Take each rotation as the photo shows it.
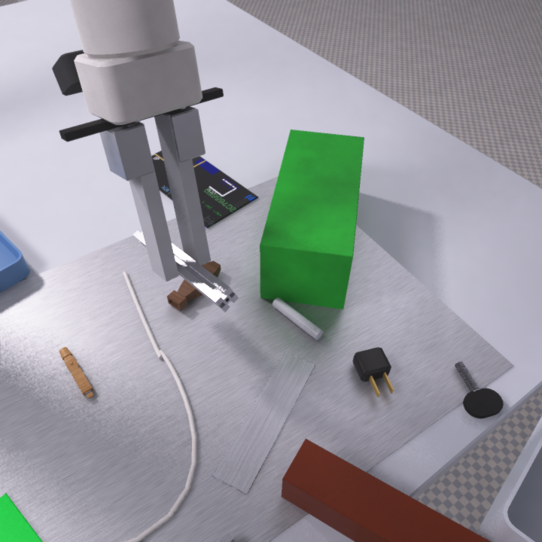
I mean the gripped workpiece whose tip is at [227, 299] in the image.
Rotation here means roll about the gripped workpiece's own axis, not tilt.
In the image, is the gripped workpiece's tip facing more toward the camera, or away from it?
toward
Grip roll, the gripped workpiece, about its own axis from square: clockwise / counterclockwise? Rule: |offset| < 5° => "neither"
counterclockwise
